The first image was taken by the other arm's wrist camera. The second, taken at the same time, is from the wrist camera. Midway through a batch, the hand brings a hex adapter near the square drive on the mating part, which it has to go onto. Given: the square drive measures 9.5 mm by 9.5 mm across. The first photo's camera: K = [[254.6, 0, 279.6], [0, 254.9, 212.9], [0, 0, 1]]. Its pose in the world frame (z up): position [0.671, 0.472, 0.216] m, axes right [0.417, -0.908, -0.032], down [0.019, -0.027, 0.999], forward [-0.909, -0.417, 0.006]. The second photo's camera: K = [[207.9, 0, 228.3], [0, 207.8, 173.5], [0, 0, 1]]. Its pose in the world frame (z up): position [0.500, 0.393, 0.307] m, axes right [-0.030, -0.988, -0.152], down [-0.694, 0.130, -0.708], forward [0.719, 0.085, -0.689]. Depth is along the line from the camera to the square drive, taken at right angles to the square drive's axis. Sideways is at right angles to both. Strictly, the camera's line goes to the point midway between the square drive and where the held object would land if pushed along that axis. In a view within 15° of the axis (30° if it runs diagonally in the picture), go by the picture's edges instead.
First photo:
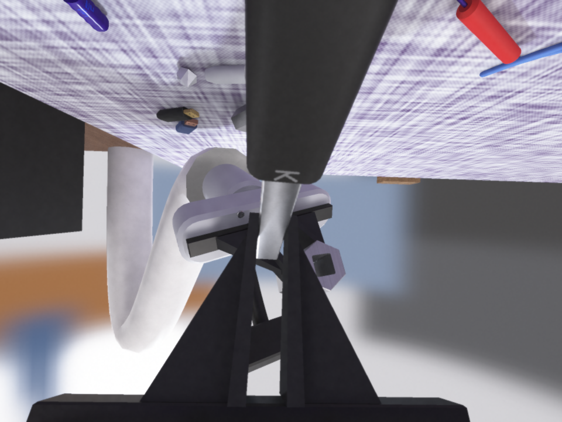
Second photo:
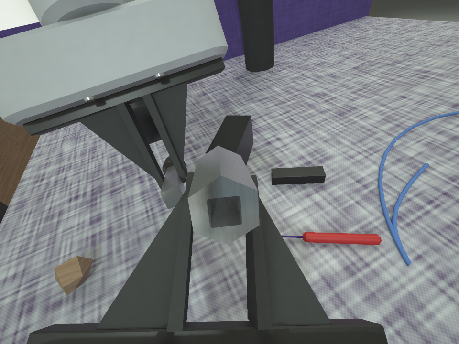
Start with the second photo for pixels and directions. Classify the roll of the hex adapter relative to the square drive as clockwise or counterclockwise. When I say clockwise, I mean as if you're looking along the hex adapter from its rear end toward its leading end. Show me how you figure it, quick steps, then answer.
Across its leading end, its midline runs from [199, 171] to [241, 167]
Matched to the square drive, that would run from [200, 176] to [240, 162]
So it's rolled about 14° clockwise
So: Clockwise

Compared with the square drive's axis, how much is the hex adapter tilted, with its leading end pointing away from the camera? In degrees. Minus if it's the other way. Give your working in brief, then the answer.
Leading end at [220, 169]
30 mm back along its center line: [223, 196]
If it were straight, that would be at [237, 185]
The difference has a component of 6.0 px farther from the camera
At about 2.7 px/mm, that's 6.0 / 2.7 = 2.2 mm
Its rear end leans asin(2.2 / 30) = 4° that way, so its leading end points closer to the camera
So: -4

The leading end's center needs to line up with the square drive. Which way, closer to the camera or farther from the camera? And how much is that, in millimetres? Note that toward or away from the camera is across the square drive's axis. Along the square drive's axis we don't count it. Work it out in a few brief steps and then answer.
The second photo: leading end at [220, 169], square drive at [173, 197]
The first photo: leading end at [323, 264], square drive at [267, 248]
Let g be the gap along the axis, d the offset away from the second photo's camera, and s the offset to the right in the second photo
s ≈ 25.9 mm
In the second photo it looks -14.6 mm out along the axis: 0.32 g + 0.88 d - 0.36 s = -14.6
In the first photo it looks 2.3 mm out along the axis: 0.34 g - 0.92 d - 0.2 s = 2.3
Solving: g = 2.9 mm, d = -7.1 mm
So: Farther, 7.1 mm

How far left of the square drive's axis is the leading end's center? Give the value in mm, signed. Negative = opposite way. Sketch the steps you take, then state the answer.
Leading end at [220, 169], square drive at [173, 197]
Gap along the axis ≈ 3.2 mm
Pushed straight on, it lands at [219, 168]
Its miss has a component of 52.9 px right
Scale that way ≈ 2.05 px/mm
Offset = 52.9 / 2.05 = 25.8 mm
So: -25.8

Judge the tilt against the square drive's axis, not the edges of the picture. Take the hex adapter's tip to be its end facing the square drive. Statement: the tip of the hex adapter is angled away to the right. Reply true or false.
true

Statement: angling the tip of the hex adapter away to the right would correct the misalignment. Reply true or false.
false

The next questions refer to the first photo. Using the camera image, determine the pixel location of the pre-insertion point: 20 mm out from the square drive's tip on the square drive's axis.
[264, 261]

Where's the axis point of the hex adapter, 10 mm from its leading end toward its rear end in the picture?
[314, 269]

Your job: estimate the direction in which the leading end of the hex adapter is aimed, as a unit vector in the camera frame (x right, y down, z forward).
[0.30, -0.39, -0.87]

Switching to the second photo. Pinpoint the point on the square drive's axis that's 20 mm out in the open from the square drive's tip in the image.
[172, 213]

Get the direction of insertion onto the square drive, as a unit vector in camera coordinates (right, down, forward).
[-0.23, -0.21, 0.95]

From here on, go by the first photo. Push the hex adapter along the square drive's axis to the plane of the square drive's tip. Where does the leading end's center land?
[325, 262]

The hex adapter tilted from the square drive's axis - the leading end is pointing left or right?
Right

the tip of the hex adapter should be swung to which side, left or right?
left
